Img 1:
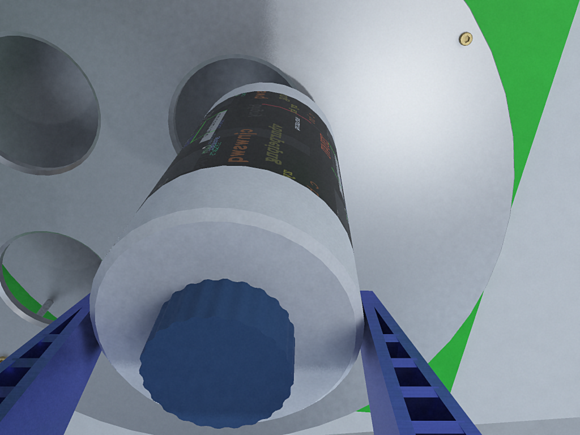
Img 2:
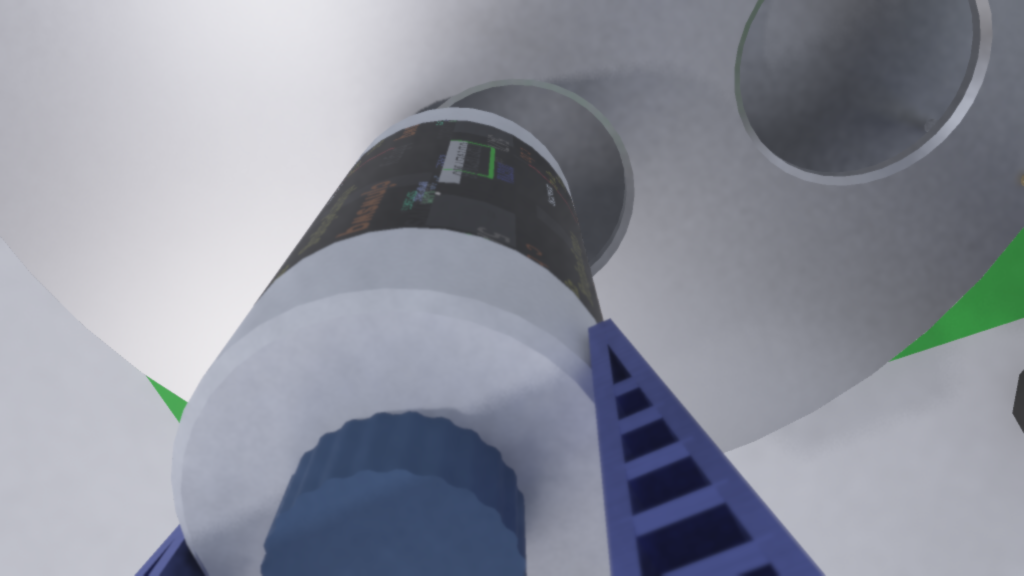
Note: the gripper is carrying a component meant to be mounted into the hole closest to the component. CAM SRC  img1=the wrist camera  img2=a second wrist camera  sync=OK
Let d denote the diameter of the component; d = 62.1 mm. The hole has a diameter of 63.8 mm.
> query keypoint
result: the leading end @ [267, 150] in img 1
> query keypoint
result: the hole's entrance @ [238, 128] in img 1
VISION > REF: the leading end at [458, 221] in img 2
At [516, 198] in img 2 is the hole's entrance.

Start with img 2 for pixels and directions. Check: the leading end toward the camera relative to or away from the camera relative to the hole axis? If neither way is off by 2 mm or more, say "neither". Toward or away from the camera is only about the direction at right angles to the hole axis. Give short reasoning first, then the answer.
Img 2: leading end at [458, 221], hole at [516, 198]
Img 1: leading end at [267, 150], hole at [238, 128]
Let g be the gap along the axis, d the offset away from img 2's camera, and s the offset to the right in img 2
s ≈ -15.5 mm
In img 2 it looks 6.1 mm out along the axis: 0.33 g + 0.94 d + 0.1 s = 6.1
In img 1 it looks 4.2 mm out along the axis: 0.28 g - 0.95 d - 0.13 s = 4.2
Solving: g = 16.2 mm, d = 2.5 mm
So: away
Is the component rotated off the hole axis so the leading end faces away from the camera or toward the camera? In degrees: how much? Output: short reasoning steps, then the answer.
Leading end at [458, 221]
50 mm back along its center line: [445, 295]
If it were straight, that would be at [445, 305]
The difference has a component of 10.0 px toward the camera
At about 4.19 px/mm, that's 10.0 / 4.19 = 2.4 mm
Its tail end leans asin(2.4 / 50) = 3° that way, so its leading end points away from the camera
So: away, 3°
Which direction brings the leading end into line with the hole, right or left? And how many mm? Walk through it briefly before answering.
Leading end at [458, 221], hole at [516, 198]
Gap along the axis ≈ 16.2 mm
Pushed straight in, it lands at [462, 201]
Its miss has a component of 53.8 px left
Scale that way ≈ 3.48 px/mm
Offset = 53.8 / 3.48 = 15.5 mm
So: right, 15.5 mm
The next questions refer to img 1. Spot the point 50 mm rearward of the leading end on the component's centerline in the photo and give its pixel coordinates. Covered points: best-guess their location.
[256, 197]
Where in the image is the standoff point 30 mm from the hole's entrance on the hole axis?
[231, 146]
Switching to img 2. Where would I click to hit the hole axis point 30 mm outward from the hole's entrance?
[517, 237]
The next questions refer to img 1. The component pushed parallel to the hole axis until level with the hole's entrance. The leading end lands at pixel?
[268, 140]
